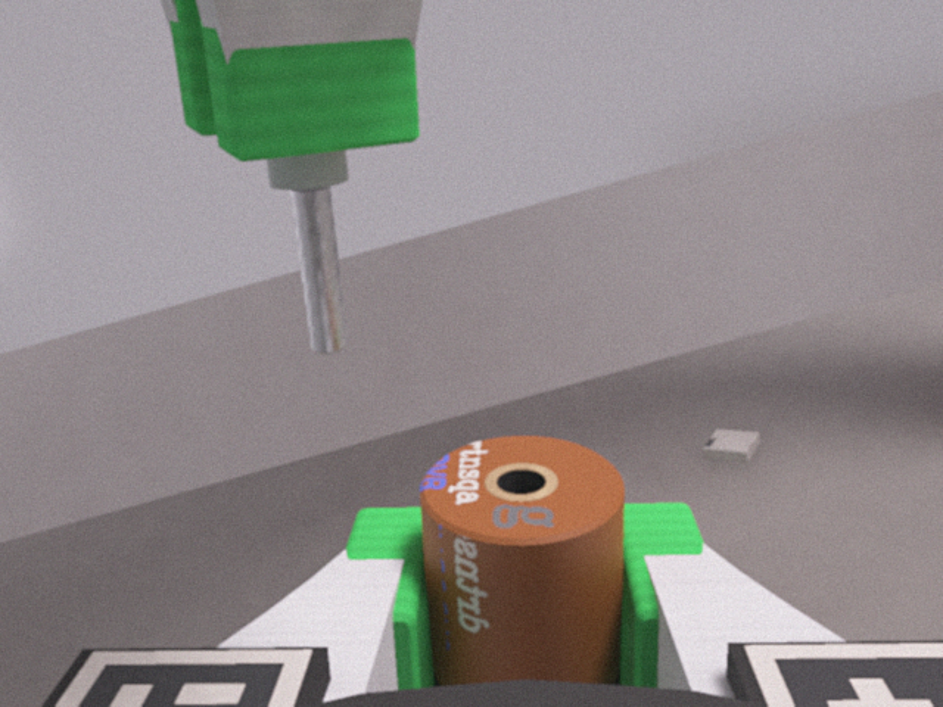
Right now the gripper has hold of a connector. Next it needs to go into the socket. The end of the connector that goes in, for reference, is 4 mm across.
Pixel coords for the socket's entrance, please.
[521, 482]

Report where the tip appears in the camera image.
[330, 350]

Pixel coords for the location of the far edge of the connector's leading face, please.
[331, 345]

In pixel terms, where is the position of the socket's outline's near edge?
[524, 495]

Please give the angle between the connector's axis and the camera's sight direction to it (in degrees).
69.6°

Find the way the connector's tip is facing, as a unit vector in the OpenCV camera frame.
[0.06, 0.93, 0.37]

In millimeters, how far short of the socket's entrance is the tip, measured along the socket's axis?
5.0 mm

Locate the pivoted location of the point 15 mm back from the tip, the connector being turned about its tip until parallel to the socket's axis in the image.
[315, 212]

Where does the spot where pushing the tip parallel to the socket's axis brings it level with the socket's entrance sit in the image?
[335, 392]

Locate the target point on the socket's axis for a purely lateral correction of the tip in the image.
[520, 432]

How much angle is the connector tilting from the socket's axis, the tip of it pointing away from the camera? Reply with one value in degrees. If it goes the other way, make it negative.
-1.6

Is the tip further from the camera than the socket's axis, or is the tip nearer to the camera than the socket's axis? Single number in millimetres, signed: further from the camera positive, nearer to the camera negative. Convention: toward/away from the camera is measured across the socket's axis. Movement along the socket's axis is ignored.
21.9

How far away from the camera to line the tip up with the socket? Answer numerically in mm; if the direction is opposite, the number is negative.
-21.9
